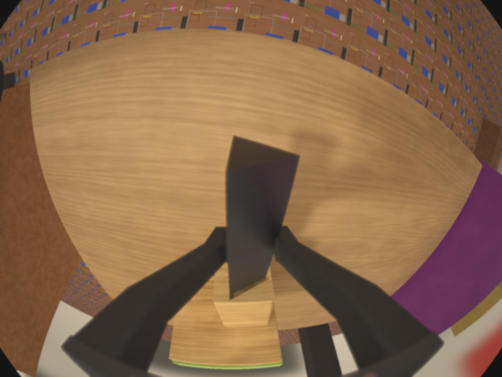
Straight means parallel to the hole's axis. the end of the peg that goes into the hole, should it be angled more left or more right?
right
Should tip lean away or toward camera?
toward
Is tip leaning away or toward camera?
away
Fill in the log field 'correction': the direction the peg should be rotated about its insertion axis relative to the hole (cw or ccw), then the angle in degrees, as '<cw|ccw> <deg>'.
ccw 3
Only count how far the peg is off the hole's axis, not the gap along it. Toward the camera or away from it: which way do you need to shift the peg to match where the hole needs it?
Away
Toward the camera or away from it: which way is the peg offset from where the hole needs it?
Toward
